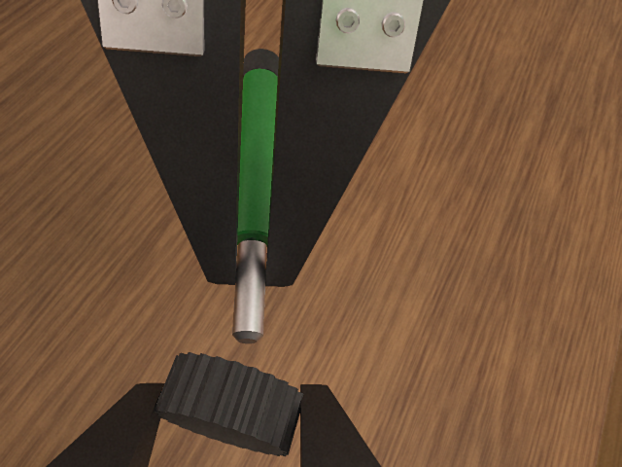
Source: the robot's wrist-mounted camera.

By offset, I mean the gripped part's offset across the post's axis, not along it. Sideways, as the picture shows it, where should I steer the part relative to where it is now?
Further right
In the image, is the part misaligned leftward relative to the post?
Yes
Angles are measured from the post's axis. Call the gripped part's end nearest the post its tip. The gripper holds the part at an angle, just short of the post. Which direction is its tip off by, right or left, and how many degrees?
Right, 16 degrees
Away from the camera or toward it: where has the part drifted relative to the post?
Away from it
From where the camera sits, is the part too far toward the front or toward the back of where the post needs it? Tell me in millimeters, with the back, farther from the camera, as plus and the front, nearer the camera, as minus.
+9.8 mm
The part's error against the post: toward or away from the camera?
Away
